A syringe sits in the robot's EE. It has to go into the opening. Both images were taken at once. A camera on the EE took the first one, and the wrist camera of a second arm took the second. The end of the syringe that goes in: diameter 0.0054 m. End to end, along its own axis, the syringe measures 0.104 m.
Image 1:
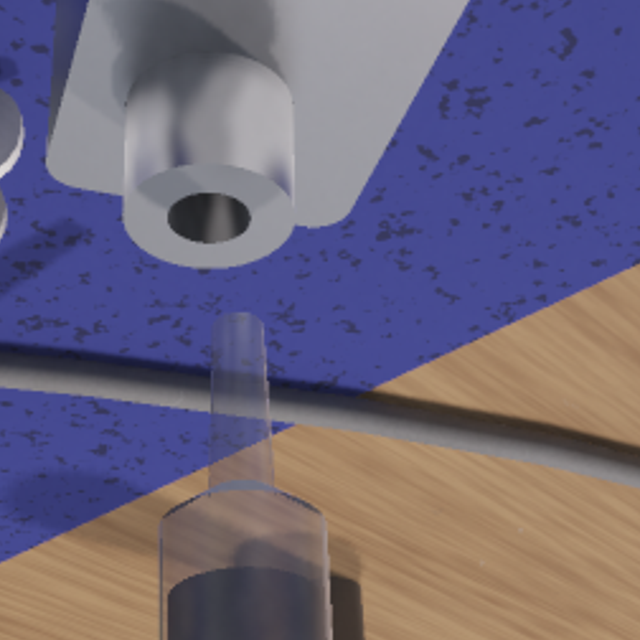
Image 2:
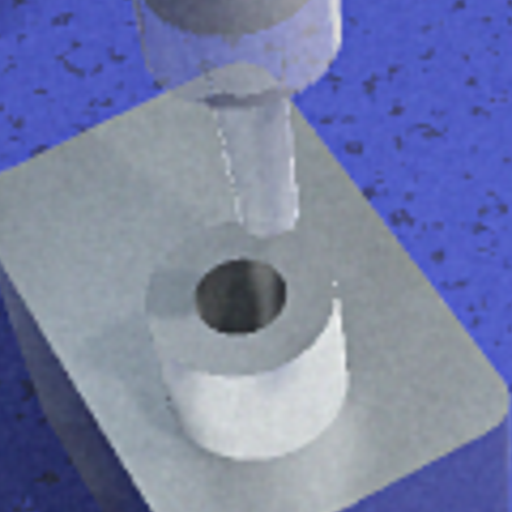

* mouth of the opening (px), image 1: [209, 218]
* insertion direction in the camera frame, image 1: [-0.01, -0.89, 0.45]
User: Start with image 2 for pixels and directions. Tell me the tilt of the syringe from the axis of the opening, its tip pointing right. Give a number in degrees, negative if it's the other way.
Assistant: -0.4
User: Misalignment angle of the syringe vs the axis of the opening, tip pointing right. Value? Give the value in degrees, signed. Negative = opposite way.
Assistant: -0.4
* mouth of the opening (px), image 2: [240, 296]
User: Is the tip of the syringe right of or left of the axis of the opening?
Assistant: right
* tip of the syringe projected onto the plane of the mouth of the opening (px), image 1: [237, 232]
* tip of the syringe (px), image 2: [268, 214]
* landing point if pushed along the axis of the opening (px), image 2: [281, 291]
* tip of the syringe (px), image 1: [237, 326]
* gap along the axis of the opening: 9.8 mm
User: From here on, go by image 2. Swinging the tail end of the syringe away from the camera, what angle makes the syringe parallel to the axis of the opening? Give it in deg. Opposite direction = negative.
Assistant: -1.0
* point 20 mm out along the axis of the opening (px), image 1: [208, 419]
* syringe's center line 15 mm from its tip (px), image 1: [241, 482]
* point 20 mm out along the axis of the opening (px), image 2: [208, 131]
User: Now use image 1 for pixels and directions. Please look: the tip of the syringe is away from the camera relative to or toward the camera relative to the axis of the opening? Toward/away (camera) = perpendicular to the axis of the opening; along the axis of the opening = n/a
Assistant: away
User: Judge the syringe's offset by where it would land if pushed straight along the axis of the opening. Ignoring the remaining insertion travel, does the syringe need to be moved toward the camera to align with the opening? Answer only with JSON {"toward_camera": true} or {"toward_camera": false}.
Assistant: {"toward_camera": true}
